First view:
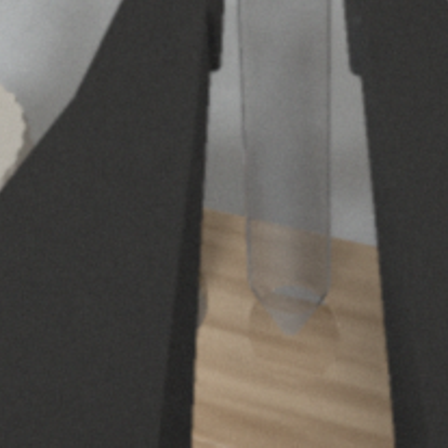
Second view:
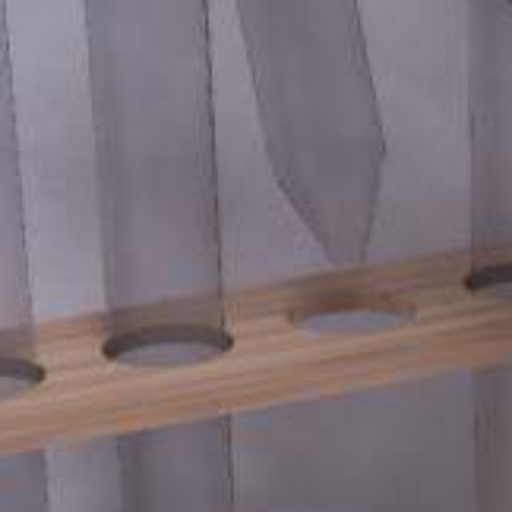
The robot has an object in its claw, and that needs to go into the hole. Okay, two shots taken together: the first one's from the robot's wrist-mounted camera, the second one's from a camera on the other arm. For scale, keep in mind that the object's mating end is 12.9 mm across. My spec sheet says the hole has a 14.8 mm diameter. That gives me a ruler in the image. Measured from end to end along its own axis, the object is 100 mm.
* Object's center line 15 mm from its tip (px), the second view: (322, 129)
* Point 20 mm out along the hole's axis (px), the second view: (345, 136)
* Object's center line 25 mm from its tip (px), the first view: (287, 211)
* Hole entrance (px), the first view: (293, 330)
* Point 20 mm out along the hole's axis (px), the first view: (289, 291)
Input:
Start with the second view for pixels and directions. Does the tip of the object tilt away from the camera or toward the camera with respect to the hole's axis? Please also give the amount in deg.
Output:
19 deg toward
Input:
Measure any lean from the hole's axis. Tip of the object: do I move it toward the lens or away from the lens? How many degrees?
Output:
Away from the lens, 19°
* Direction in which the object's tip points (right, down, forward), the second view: [0.22, 0.96, 0.15]
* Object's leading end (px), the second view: (350, 264)
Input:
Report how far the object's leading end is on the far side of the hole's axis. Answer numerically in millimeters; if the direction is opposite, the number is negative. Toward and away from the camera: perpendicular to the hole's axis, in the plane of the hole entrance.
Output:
-1.0
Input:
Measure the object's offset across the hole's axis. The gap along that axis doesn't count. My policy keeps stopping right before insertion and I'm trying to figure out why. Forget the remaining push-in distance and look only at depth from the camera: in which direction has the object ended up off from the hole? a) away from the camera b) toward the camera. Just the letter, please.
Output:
b
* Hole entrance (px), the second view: (350, 312)
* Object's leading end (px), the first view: (290, 326)
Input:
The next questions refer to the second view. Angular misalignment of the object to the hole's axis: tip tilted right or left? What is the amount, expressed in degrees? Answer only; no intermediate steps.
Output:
10 deg right
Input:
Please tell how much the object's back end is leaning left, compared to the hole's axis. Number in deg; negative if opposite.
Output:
10
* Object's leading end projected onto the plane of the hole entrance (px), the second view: (352, 315)
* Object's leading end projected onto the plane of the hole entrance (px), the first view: (291, 336)
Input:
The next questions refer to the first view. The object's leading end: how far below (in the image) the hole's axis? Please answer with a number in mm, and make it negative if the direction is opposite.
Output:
0.9
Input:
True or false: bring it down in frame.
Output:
False
